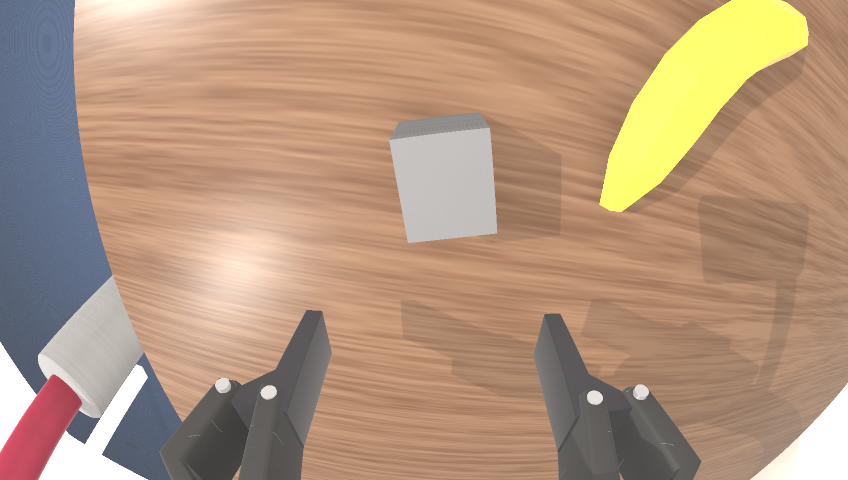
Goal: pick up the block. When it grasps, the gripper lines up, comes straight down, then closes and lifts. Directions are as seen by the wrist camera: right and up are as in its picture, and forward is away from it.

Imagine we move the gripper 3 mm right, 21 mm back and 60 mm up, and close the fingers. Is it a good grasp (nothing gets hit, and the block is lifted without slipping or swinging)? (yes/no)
yes

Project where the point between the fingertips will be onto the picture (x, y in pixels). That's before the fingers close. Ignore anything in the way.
(443, 151)

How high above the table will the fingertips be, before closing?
16 mm

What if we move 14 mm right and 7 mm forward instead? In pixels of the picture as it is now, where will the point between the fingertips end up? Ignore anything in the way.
(469, 332)

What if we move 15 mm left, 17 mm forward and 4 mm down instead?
(395, 335)
